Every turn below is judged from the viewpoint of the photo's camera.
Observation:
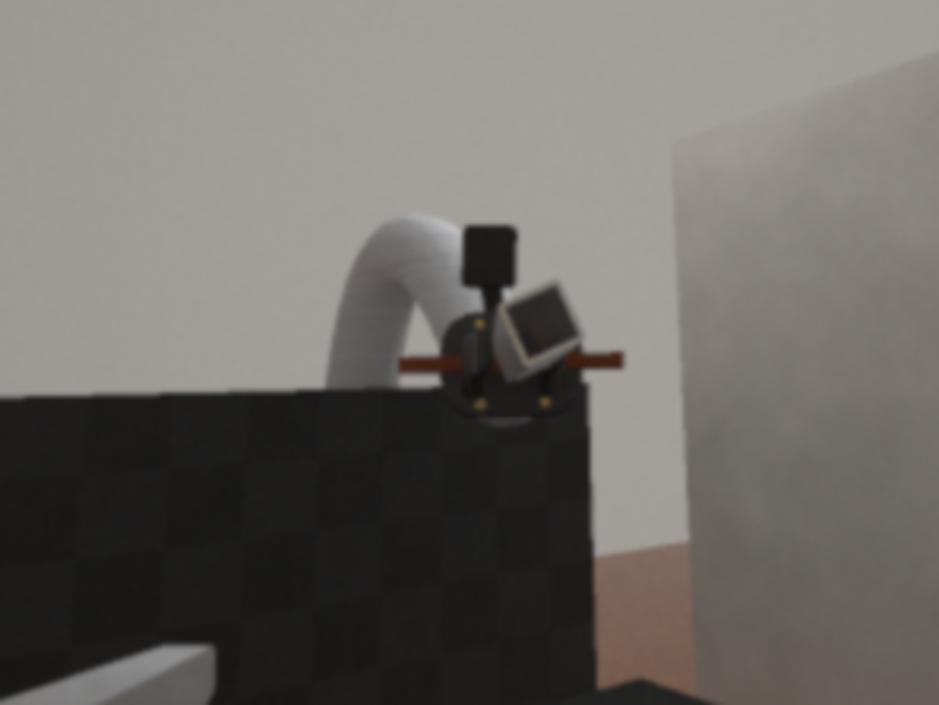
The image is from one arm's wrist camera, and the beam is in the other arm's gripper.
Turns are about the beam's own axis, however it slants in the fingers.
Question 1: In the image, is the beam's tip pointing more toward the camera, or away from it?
Toward
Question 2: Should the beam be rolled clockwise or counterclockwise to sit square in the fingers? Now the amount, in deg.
Clockwise, 23°
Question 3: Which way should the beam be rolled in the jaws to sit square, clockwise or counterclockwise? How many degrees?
Clockwise, 23°
